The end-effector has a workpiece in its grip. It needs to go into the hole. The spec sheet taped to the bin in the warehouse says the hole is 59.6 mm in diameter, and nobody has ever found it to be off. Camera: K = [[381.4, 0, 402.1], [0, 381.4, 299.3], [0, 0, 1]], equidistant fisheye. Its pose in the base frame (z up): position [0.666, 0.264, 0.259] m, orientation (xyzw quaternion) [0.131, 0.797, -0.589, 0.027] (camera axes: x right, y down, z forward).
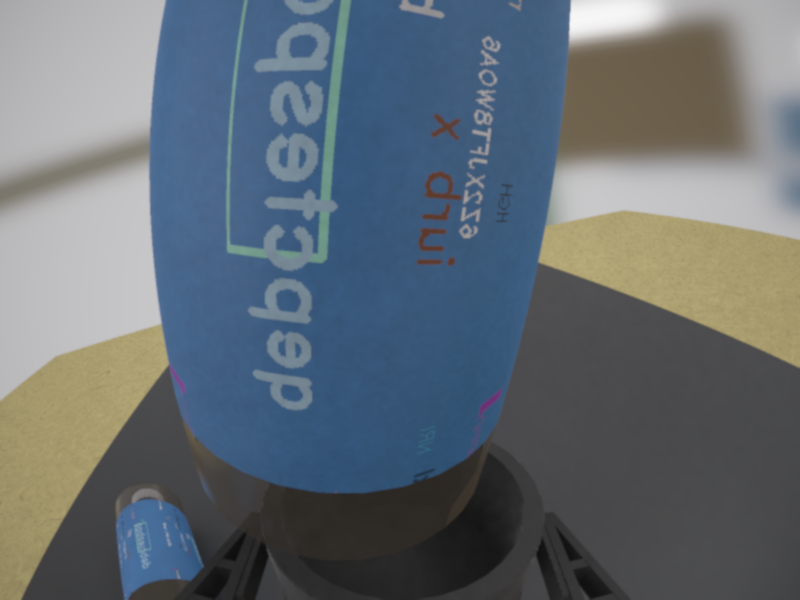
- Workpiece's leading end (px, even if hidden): (338, 442)
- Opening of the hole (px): (402, 496)
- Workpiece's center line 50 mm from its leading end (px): (349, 183)
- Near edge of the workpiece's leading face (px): (332, 555)
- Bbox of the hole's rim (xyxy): [280, 429, 524, 599]
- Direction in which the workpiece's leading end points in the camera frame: [-0.10, 0.93, 0.36]
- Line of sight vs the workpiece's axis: 46.6 degrees
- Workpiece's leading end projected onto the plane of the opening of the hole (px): (346, 512)
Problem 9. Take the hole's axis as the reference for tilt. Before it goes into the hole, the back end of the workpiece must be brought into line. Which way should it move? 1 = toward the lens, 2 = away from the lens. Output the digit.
2
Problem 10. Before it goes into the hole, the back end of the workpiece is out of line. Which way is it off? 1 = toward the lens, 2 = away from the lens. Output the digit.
1
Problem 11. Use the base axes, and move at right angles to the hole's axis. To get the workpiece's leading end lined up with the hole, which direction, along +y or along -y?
-y
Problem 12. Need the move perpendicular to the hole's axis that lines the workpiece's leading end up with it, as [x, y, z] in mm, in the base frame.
[-13.5, -3.5, -2.8]
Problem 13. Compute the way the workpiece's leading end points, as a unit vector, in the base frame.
[0.28, -0.11, -0.95]
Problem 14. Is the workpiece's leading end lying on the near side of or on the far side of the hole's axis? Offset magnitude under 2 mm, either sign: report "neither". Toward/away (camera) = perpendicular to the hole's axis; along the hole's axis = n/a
Near side
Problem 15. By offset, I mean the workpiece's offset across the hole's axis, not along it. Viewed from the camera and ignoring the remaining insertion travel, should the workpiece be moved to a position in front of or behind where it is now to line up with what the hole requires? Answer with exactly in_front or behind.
behind
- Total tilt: 8.3 degrees
